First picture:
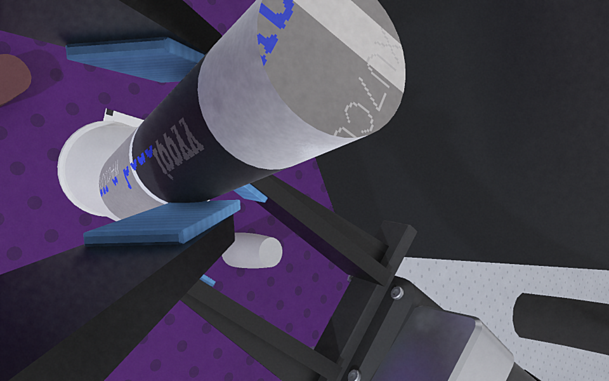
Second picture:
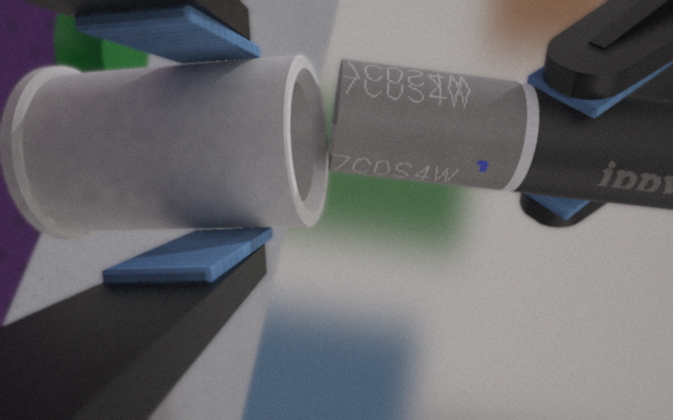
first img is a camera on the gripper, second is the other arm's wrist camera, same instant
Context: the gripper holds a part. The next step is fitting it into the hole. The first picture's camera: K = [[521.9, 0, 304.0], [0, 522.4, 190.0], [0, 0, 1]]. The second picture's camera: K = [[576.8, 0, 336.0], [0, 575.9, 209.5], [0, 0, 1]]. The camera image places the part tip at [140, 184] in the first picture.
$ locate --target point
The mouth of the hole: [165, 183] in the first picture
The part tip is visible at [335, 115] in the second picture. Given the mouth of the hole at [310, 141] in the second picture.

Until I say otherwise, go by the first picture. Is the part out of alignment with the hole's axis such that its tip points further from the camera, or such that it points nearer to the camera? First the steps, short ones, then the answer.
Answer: Tip at [140, 184]
50 mm back along its center line: [214, 134]
If it were straight, that would be at [243, 214]
The difference has a component of 43.9 px nearer to the camera
At about 4.97 px/mm, that's 43.9 / 4.97 = 8.8 mm
Its tail end leans asin(8.8 / 50) = 10° that way, so its tip points further from the camera
Answer: Further
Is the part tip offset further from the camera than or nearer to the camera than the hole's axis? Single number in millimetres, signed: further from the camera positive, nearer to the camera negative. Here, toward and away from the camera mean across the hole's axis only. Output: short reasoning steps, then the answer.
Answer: The first picture: tip at [140, 184], hole at [165, 183]
The second picture: tip at [335, 115], hole at [310, 141]
Let g be the gap along the axis, d the offset away from the first picture's camera, and s the offset downward in the first picture
s ≈ 2.0 mm
In the first picture it looks -5.7 mm out along the axis: 0.41 g + 0.91 d - 0.02 s = -5.7
In the second picture it looks 4.7 mm out along the axis: 0.97 g - 0.23 d - 0.08 s = 4.7
Solving: g = 3.2 mm, d = -7.7 mm
Answer: -7.7
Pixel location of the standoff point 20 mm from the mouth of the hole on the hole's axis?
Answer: [199, 192]
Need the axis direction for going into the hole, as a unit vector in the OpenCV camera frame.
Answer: [-0.61, -0.12, 0.78]
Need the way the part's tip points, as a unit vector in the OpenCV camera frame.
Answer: [-0.52, 0.16, 0.84]
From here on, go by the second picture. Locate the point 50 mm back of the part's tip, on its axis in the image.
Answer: [600, 147]
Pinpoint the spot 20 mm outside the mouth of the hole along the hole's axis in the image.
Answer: [428, 135]
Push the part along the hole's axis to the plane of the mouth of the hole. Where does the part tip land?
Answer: [317, 116]
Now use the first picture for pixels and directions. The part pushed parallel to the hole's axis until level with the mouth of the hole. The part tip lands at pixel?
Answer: [136, 183]
